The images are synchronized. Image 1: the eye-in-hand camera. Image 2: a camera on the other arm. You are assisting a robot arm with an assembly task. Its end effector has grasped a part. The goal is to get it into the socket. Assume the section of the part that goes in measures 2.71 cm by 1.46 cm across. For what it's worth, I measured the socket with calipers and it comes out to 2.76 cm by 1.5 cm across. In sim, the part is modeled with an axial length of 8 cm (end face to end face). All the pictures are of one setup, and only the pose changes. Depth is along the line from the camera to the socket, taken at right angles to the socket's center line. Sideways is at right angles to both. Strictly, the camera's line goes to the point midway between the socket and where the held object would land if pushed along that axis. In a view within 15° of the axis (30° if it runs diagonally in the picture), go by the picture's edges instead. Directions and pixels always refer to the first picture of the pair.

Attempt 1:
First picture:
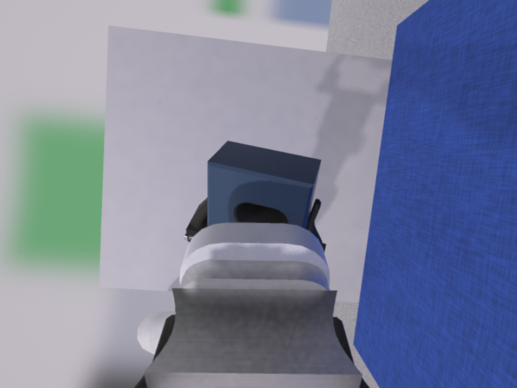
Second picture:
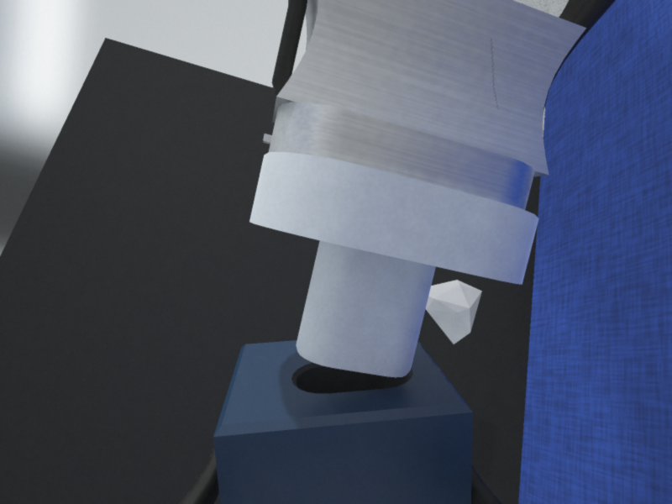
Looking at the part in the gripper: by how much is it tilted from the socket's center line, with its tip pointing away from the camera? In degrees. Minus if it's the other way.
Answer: 10
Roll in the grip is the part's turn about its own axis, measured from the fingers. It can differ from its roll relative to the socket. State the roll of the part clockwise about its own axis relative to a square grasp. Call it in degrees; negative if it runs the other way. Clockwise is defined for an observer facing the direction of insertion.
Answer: 0
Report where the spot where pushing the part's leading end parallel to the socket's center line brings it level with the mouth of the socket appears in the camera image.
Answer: (259, 227)
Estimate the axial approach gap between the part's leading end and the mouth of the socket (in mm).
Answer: 6.0 mm

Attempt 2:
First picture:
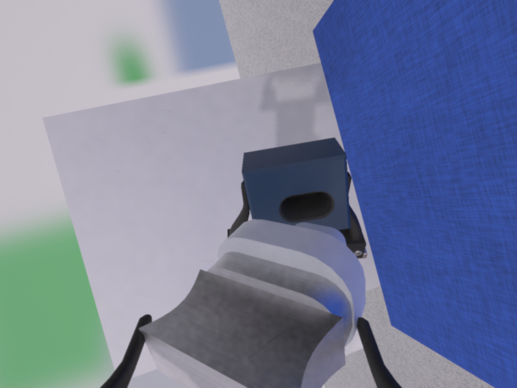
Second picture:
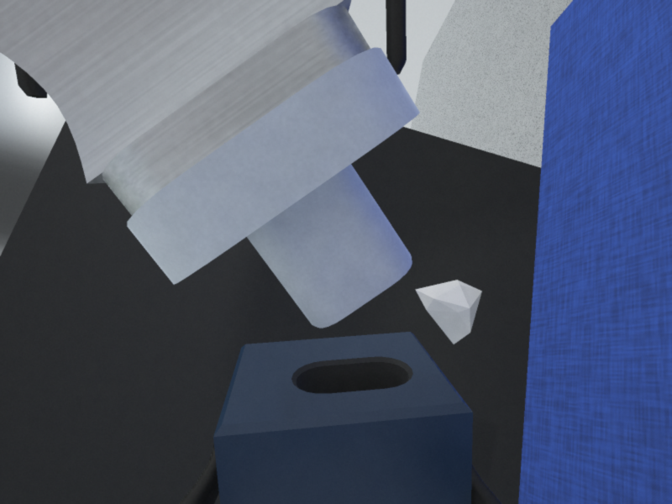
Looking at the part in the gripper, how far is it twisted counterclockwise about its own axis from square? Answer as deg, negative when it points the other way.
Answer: 12
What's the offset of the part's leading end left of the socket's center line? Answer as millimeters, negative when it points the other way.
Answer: -2.0
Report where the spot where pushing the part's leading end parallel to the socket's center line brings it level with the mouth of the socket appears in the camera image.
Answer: (312, 213)
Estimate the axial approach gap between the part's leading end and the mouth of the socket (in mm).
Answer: 21.5 mm

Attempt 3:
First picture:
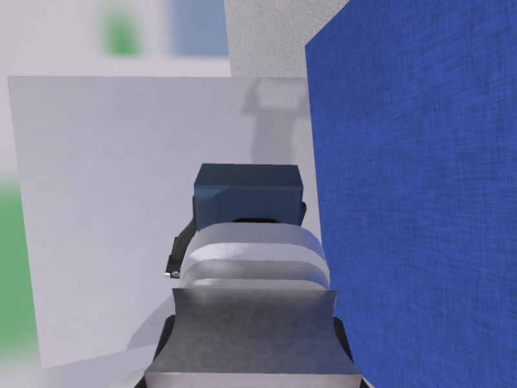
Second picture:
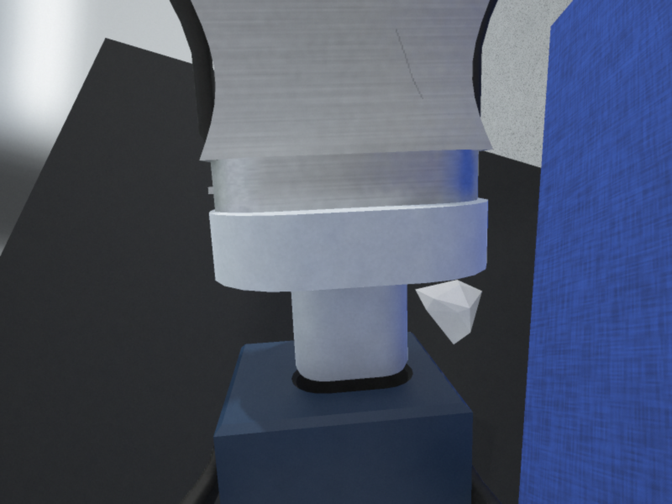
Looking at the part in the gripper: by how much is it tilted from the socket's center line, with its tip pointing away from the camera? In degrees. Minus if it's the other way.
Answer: 0
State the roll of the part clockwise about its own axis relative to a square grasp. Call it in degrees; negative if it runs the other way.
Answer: 0
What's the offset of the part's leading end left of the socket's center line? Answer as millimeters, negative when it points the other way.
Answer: 0.0
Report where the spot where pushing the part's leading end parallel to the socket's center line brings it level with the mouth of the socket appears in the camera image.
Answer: (255, 232)
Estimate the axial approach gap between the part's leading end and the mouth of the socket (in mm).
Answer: 2.1 mm

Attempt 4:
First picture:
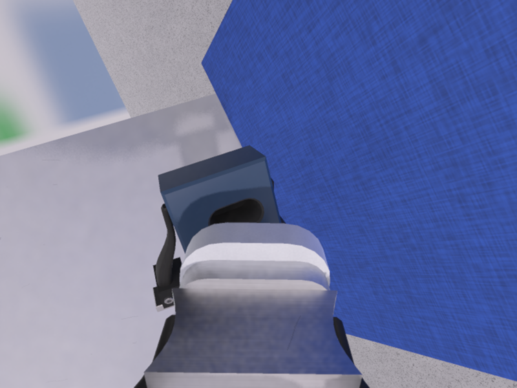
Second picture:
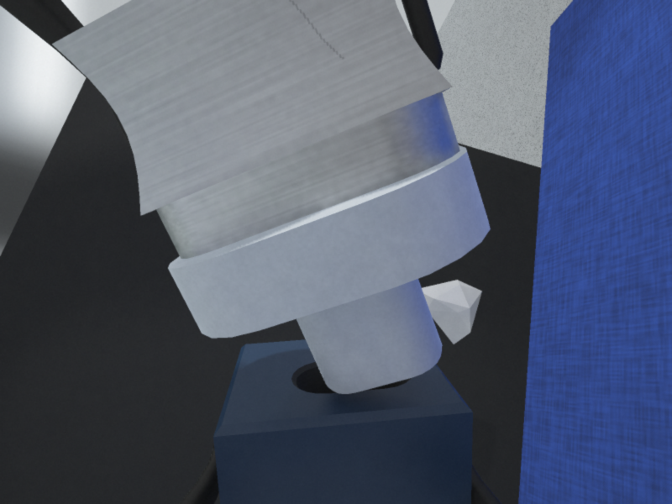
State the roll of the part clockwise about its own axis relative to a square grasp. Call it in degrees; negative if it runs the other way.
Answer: 0
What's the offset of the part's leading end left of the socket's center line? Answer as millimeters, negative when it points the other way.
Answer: -3.3
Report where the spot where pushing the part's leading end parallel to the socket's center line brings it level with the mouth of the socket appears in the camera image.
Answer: (252, 229)
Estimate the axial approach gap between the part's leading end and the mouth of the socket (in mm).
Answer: 5.8 mm

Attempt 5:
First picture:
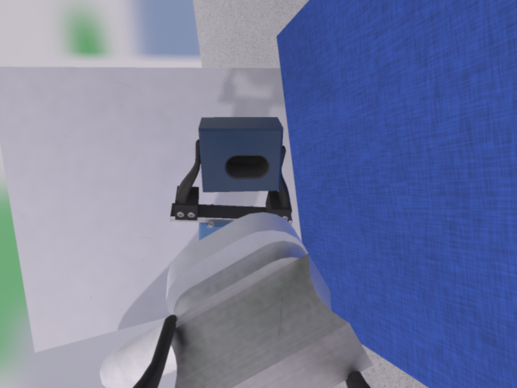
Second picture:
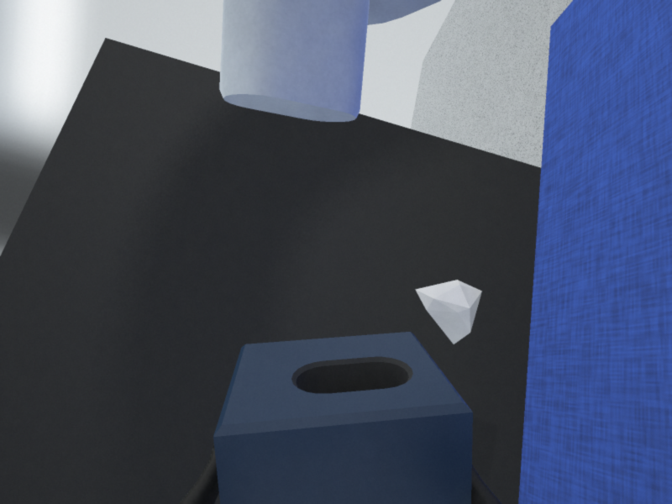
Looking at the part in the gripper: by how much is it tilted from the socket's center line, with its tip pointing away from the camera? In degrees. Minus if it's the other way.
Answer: 1
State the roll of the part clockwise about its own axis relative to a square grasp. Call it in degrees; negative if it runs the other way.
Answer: -29
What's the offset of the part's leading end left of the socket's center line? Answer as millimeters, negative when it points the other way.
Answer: 11.5
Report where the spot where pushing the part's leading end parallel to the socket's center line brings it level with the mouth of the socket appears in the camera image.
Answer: (231, 185)
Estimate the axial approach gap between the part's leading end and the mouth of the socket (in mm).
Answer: 60.0 mm
